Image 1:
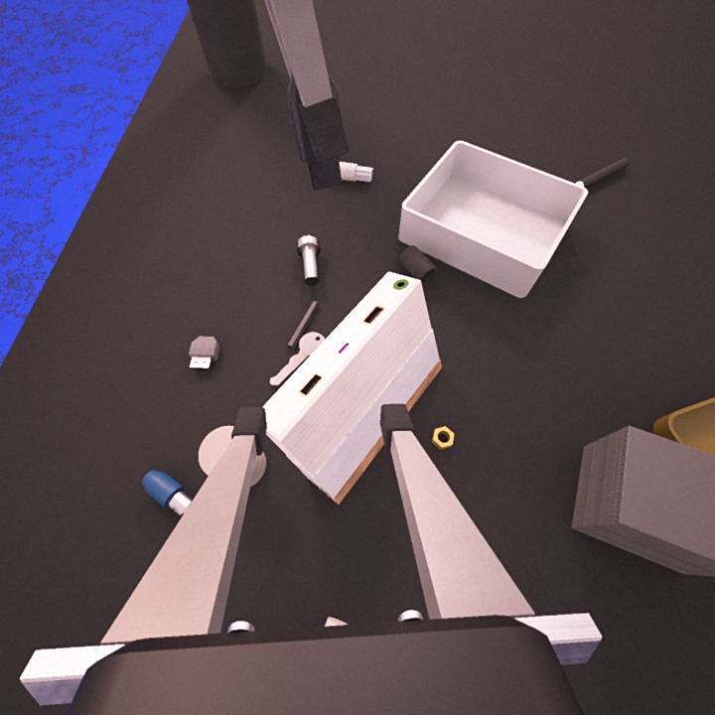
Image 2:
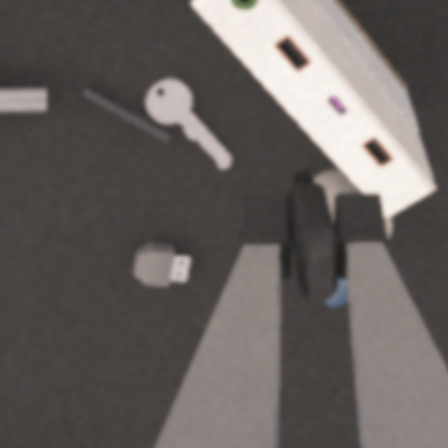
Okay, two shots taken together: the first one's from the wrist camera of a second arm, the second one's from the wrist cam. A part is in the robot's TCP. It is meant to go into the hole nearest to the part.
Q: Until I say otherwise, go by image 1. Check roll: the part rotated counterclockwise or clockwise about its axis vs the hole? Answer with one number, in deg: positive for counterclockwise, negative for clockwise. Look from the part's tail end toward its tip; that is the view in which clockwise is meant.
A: -36
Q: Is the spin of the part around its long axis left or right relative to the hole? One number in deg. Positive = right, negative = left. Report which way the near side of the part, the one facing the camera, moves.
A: -36
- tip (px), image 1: (327, 185)
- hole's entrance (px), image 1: (373, 315)
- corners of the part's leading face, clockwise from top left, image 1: (312, 186), (340, 180), (342, 184), (314, 190)
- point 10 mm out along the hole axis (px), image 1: (368, 302)
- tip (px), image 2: (304, 191)
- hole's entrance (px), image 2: (292, 53)
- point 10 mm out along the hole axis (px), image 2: (293, 67)
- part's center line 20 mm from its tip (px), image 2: (311, 232)
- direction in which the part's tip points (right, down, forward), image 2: [-0.16, -0.36, 0.92]
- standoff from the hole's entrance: 77.0 mm
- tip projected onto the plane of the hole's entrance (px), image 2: (293, 51)
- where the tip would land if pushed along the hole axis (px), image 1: (375, 314)
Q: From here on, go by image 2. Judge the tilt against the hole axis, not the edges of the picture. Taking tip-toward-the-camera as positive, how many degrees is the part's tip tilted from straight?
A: -11 degrees
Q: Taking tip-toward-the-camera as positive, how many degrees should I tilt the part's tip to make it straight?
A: 11 degrees
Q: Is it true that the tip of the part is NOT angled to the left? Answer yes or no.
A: no
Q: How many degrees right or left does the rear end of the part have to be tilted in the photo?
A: 3° left.
